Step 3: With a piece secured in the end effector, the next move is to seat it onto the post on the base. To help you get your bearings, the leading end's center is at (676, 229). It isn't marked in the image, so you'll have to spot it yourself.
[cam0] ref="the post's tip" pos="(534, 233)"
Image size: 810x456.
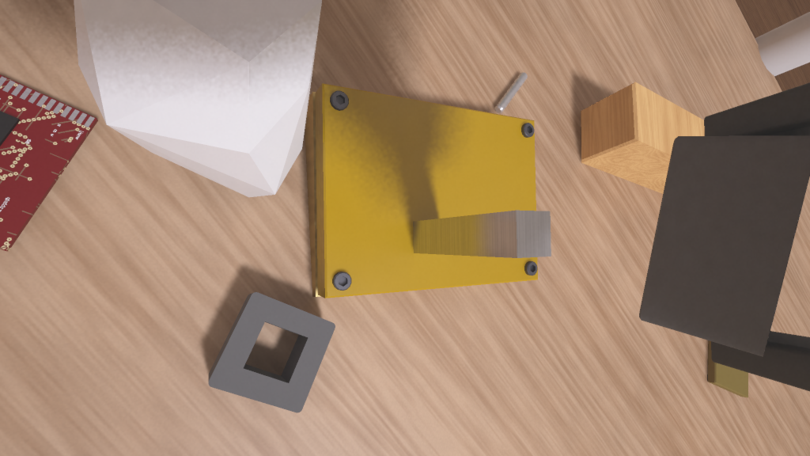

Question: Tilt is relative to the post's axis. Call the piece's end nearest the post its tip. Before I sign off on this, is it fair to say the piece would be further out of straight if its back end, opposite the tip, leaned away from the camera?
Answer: Yes
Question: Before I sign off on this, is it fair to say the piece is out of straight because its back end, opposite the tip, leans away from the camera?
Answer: Yes
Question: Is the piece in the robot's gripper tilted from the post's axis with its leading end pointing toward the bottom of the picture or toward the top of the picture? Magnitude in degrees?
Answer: 12 deg up
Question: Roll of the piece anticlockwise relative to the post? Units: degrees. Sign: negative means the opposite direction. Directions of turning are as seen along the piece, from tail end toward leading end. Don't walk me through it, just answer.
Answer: 0
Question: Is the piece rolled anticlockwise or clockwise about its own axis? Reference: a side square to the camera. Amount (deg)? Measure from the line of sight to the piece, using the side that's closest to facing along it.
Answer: 3 deg anticlockwise
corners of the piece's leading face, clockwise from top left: (674, 134), (707, 156), (678, 295), (637, 321)
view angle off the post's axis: 46 deg
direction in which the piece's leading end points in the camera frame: [-0.69, -0.18, 0.71]
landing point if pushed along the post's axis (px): (534, 233)
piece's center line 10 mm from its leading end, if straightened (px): (747, 227)
